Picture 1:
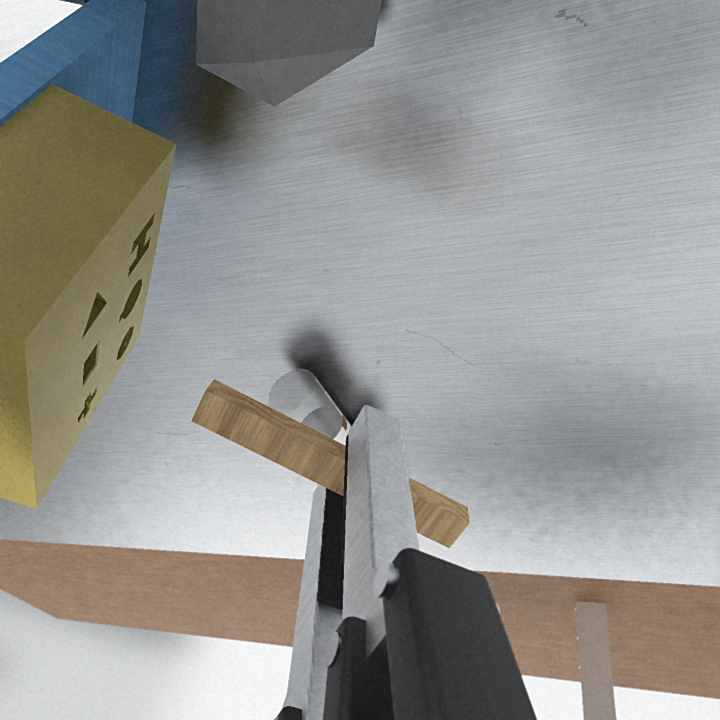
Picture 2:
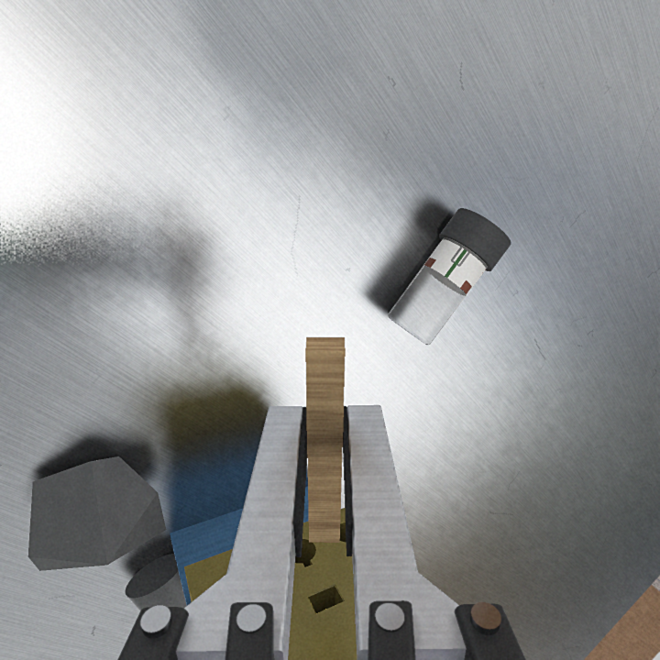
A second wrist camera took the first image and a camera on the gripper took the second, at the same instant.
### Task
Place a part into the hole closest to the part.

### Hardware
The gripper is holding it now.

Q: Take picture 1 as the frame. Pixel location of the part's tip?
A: (202, 400)
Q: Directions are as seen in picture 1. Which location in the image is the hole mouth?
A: (91, 363)
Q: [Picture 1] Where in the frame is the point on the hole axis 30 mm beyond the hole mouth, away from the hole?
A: (221, 414)
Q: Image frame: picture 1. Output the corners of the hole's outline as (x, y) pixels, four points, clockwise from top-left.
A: (99, 340), (96, 364), (83, 385), (84, 362)
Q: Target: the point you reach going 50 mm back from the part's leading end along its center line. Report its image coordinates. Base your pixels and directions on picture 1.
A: (391, 494)
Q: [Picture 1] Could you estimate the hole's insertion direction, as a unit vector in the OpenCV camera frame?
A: [-0.90, -0.39, -0.20]
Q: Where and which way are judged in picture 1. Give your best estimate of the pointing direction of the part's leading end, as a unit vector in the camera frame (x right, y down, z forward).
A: [-0.88, -0.46, -0.11]
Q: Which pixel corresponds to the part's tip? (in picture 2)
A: (324, 533)
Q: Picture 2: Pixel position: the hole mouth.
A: (325, 598)
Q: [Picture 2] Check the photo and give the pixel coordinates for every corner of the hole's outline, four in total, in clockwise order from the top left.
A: (308, 596), (334, 585), (343, 600), (316, 612)
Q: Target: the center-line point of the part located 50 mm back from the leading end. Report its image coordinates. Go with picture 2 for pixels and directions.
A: (325, 406)
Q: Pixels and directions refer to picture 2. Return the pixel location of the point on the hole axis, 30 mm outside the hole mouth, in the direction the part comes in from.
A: (322, 528)
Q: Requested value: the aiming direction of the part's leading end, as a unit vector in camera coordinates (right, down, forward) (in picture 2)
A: [-0.01, 0.85, 0.53]
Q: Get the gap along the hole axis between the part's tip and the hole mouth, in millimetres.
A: 24.8 mm
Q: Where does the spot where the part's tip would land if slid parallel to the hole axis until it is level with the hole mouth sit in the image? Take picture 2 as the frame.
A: (326, 590)
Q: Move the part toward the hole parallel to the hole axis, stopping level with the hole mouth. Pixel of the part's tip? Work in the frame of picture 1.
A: (96, 358)
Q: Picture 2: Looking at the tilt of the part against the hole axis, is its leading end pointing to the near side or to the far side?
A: far side
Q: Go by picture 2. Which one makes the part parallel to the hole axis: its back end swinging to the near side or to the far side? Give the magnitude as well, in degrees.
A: far side, 6.8°
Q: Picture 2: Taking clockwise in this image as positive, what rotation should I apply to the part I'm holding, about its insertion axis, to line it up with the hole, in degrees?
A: -25.2°
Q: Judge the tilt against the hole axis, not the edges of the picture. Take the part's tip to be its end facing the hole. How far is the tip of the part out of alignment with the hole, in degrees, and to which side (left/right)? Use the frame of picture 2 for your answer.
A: 1.6 degrees, left
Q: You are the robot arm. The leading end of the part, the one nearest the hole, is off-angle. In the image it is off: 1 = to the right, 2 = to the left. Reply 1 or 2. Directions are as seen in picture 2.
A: 2
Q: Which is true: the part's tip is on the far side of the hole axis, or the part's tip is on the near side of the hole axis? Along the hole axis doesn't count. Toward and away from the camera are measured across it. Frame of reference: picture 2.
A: far side
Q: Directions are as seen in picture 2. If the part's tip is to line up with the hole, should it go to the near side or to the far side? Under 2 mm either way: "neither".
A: near side
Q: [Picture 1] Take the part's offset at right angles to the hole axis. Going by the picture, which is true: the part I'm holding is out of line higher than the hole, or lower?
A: higher
